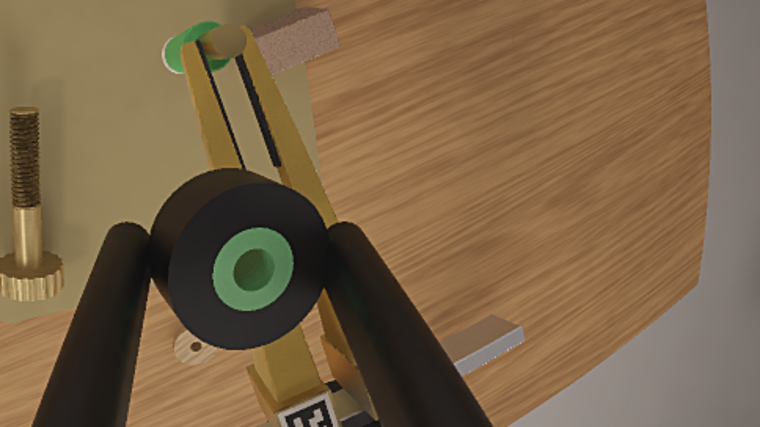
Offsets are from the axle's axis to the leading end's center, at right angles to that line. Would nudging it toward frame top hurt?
No
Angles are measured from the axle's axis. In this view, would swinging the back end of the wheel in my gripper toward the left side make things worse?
No
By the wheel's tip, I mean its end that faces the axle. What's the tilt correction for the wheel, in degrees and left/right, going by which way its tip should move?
10° right
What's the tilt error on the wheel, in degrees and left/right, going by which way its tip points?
10° left
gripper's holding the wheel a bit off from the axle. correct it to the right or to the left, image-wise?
to the right
